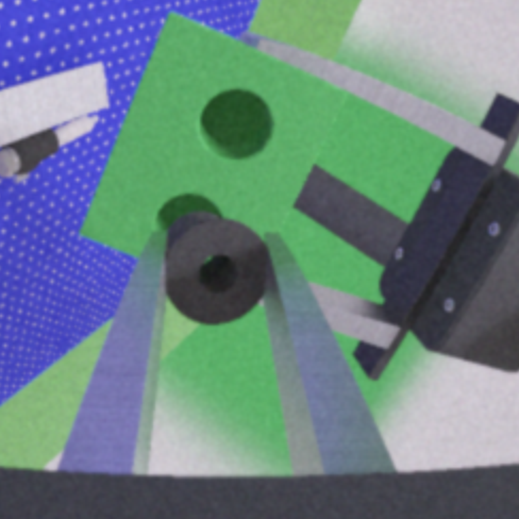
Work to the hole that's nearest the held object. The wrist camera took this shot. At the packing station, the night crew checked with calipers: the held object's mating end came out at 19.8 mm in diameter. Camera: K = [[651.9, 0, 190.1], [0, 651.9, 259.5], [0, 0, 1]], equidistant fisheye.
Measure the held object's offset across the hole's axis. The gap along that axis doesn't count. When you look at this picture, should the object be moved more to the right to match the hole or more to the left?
left
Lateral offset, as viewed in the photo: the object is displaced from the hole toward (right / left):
Right
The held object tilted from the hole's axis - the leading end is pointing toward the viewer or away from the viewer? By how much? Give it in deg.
Away, 5 deg
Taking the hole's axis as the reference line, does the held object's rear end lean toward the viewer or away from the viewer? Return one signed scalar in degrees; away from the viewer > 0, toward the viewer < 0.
-5
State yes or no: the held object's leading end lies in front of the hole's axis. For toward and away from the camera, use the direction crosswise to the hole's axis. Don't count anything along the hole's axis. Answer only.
Yes
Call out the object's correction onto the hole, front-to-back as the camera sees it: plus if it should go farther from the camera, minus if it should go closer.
+4.2 mm
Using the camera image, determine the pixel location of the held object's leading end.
[197, 247]
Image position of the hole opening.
[188, 227]
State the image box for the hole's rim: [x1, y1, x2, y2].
[154, 194, 223, 259]
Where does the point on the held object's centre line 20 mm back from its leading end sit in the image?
[216, 270]
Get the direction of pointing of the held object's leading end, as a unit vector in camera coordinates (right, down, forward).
[-0.21, -0.30, 0.93]
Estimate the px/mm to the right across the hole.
3.2
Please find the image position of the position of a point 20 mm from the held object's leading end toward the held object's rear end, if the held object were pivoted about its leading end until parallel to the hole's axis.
[197, 277]
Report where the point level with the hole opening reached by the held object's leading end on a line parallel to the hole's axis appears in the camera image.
[198, 214]
